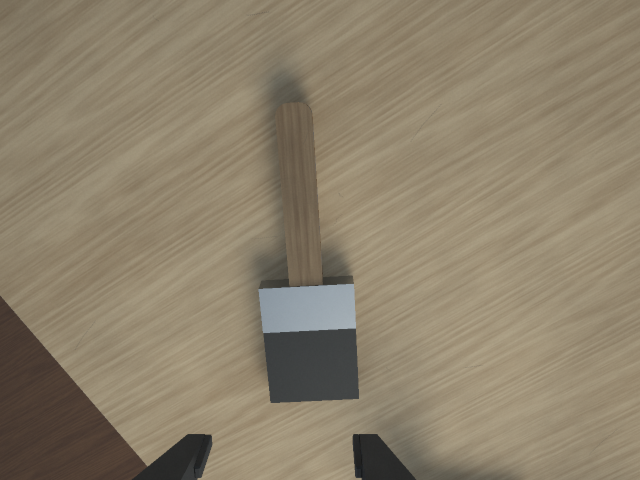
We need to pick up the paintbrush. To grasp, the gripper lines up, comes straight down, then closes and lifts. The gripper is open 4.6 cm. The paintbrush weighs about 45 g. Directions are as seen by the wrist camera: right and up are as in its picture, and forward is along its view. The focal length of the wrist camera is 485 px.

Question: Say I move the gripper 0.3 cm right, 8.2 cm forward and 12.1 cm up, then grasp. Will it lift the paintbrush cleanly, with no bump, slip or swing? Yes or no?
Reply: Yes

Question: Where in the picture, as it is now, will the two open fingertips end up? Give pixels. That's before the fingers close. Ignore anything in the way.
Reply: (255, 127) and (348, 126)
